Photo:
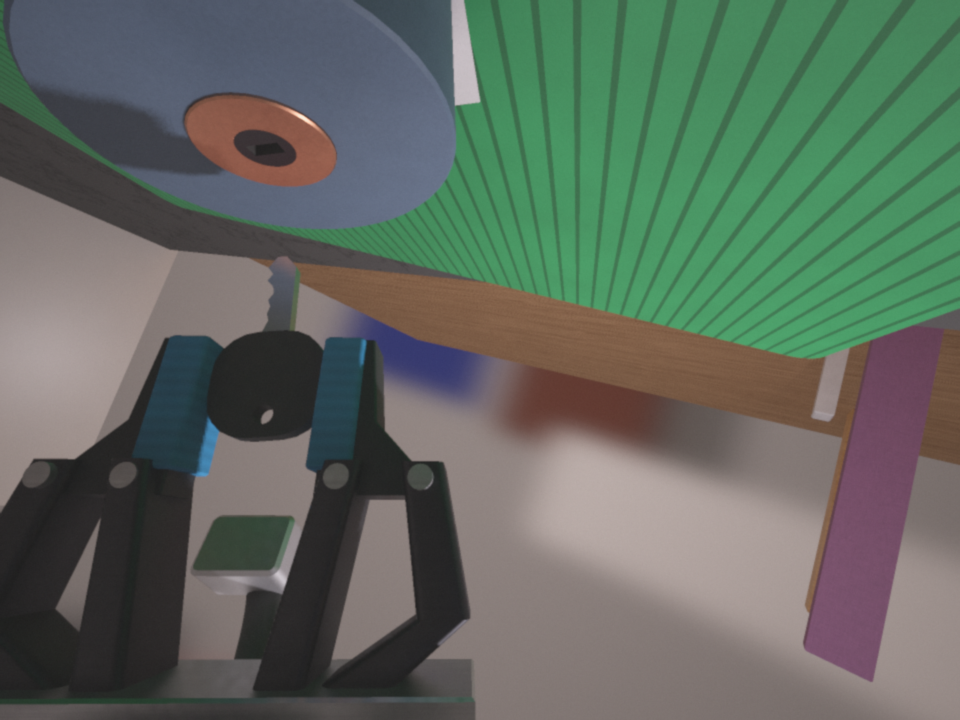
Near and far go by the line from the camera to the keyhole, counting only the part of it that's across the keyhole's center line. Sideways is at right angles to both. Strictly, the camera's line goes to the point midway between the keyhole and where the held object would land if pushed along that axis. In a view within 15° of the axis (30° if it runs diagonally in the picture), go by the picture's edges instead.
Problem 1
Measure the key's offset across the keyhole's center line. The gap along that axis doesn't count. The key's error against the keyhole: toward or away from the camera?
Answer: Away

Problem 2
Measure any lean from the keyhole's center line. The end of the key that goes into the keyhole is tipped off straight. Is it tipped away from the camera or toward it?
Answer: away

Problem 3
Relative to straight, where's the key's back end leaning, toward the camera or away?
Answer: It's leaning toward the camera.

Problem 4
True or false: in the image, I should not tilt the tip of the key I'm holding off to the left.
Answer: False

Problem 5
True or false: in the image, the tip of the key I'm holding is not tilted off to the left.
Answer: True

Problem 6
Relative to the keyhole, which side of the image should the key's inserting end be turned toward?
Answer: Left

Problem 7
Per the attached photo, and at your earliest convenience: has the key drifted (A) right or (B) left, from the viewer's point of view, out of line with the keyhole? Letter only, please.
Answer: A

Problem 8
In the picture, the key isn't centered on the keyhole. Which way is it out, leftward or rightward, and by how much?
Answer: Rightward, 5.0 mm

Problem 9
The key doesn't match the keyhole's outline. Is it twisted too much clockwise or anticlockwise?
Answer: clockwise
